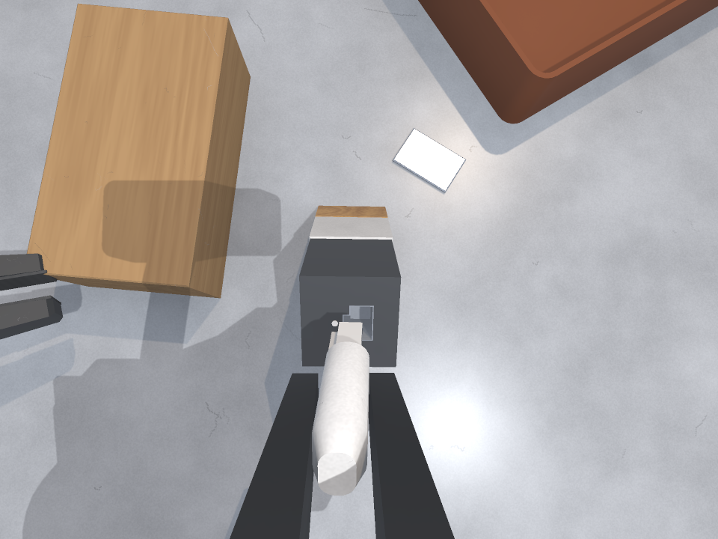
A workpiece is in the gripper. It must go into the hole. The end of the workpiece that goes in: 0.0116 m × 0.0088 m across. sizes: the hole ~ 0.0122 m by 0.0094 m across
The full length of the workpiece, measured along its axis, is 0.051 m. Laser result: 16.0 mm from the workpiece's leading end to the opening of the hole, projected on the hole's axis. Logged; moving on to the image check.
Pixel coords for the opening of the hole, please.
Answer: [361, 323]

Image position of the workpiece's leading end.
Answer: [350, 339]

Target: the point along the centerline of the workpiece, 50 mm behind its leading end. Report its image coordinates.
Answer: [337, 470]

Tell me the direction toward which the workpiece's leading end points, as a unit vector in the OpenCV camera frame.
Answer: [0.03, -0.36, 0.93]

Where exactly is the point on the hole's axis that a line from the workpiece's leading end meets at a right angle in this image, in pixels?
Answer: [361, 349]

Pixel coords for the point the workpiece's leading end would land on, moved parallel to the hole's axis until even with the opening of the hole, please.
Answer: [351, 314]

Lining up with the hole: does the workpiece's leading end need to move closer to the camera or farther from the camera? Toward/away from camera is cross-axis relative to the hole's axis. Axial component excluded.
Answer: farther

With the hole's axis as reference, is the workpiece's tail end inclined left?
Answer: yes

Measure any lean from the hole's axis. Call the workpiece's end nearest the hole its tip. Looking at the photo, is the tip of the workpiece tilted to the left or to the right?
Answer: To the right.
